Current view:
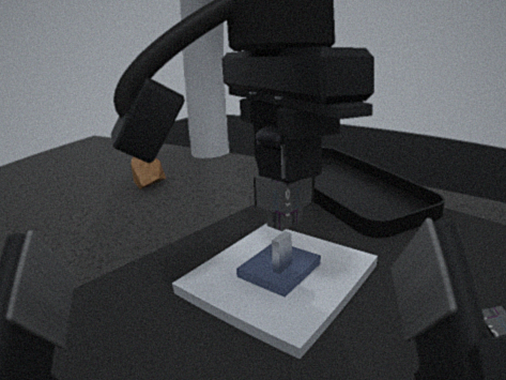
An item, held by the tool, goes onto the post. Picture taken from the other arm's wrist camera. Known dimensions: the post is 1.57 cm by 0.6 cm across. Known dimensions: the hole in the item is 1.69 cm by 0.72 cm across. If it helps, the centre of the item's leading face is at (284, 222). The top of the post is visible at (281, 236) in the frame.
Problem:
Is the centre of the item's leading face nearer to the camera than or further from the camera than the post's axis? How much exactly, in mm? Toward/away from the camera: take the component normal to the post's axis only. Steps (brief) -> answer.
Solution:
Lower end at (284, 222), post at (281, 236)
Gap along the axis ≈ 11.0 mm
Pushed straight on, it lands at (285, 236)
Its miss has a component of 0.4 px nearer to the camera
Scale that way ≈ 0.7 px/mm
Offset = 0.4 / 0.7 = 0.6 mm
=> Nearer, 0.6 mm
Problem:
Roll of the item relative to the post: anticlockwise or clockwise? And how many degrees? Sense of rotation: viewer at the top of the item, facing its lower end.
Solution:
Clockwise, 4 degrees
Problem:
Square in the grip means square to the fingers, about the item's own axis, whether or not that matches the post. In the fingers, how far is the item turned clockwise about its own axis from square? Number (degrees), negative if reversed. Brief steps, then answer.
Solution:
Across its lower end, its midline runs from (277, 219) to (292, 225)
Square in the fingers, that would run from (280, 218) to (289, 226)
So it's rolled about 23° anticlockwise
=> -23
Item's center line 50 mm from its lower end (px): (284, 150)
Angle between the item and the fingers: 1 degree
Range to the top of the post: 25.0 cm
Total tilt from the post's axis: 1 degree
